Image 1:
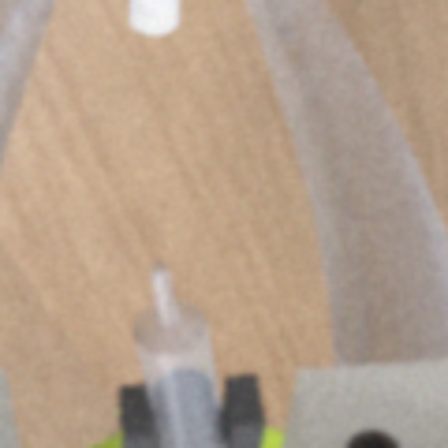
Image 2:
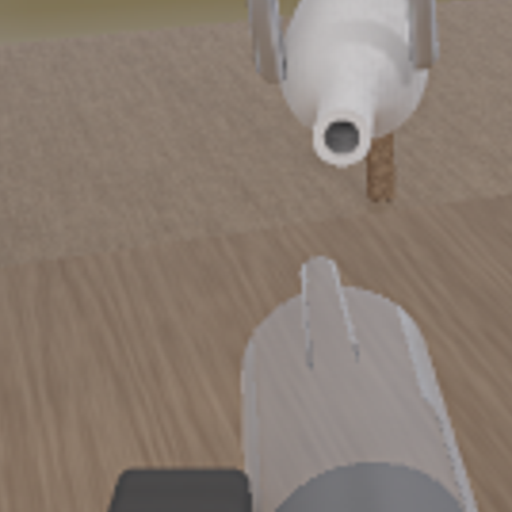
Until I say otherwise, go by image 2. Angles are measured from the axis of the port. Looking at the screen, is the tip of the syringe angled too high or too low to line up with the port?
Too high
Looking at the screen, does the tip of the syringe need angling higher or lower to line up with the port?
Lower
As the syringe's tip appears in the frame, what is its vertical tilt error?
Tip tilted up
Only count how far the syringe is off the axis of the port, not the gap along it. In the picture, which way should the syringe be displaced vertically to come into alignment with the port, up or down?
Down
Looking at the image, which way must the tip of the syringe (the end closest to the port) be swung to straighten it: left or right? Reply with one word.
right
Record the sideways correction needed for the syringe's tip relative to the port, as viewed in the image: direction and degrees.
Right, 7°
